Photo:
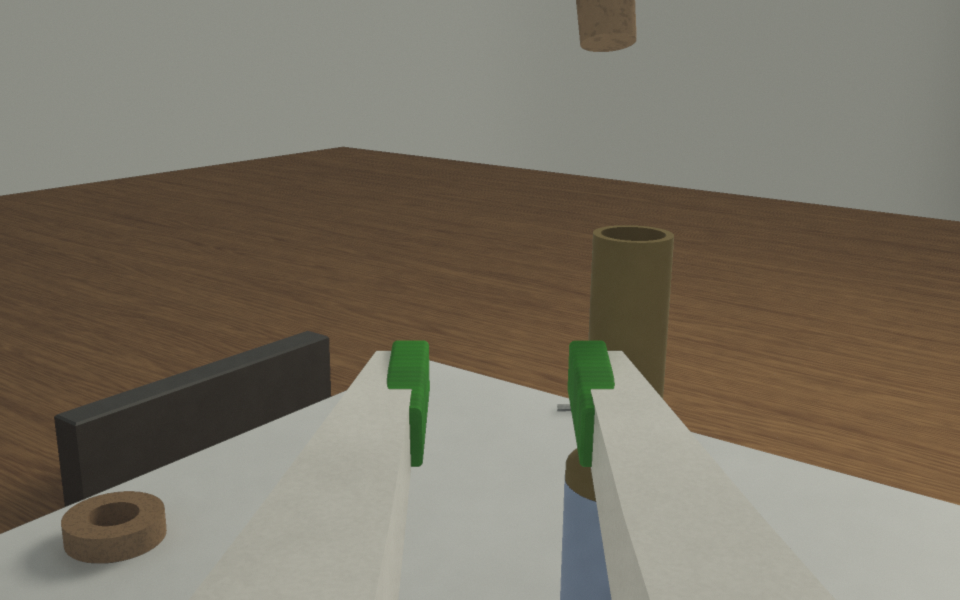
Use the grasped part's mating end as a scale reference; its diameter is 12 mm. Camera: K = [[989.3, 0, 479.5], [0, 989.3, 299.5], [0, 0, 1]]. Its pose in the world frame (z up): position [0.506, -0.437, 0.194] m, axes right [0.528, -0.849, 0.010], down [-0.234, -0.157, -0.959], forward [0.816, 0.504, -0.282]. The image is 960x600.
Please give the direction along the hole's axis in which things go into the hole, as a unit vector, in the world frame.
[0.00, 0.00, -1.00]
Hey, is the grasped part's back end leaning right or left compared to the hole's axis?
left
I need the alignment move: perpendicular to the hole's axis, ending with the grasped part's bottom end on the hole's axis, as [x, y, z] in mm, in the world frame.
[0.2, -7.1, 0.0]
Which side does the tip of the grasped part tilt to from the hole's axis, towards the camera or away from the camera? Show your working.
If it were straight, the grasped part would be seen about 88° from end-on
It's seen about 109° from end-on
Its back end leans 109 - 88 = 21° away from the camera, so its tip points towards the camera
=> towards
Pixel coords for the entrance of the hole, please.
(633, 233)
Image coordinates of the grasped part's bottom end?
(608, 42)
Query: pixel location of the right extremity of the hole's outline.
(666, 235)
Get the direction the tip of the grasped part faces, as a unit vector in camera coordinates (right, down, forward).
[0.06, 0.99, -0.08]
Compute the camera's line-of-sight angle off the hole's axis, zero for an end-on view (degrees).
78 degrees
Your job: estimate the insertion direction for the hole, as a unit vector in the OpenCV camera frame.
[-0.01, 0.96, 0.28]
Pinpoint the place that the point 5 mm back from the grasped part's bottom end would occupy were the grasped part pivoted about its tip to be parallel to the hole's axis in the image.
(609, 15)
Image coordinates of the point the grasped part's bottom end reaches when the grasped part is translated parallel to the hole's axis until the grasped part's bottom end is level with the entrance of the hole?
(599, 229)
